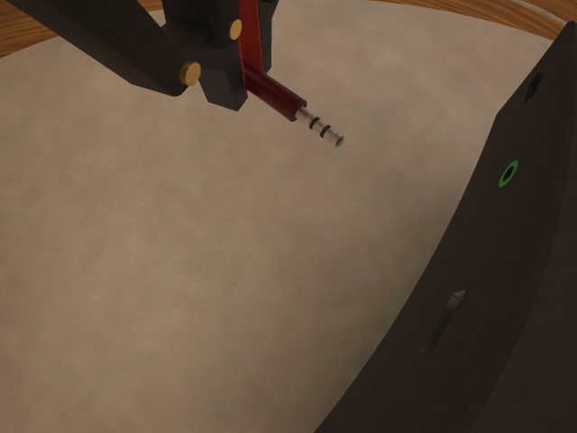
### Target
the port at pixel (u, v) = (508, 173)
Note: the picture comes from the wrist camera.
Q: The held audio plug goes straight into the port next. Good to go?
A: No. Swing the held audio plug's rear end 5° toward the bottom of the picture and 5° nearer to the camera, pivoting on its tip. Shift the held audio plug 16 mm toward the top of the picture and 3 mm nearer to the camera. Then push it straight in.
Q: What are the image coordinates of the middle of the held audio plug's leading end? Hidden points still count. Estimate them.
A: x=341, y=143
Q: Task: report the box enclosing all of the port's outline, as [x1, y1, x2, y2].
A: [502, 165, 514, 181]
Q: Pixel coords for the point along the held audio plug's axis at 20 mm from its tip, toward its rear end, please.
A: x=281, y=98
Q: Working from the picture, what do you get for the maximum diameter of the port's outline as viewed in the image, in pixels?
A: 18
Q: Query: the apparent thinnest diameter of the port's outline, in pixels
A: 5
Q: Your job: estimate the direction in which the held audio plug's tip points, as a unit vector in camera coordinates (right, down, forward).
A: [0.72, 0.65, -0.25]
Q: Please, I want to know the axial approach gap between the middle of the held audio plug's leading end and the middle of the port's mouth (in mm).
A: 36
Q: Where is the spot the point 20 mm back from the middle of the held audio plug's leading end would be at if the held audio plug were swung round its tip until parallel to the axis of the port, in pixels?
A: x=274, y=103
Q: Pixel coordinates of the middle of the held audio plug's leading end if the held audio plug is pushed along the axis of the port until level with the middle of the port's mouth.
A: x=466, y=229
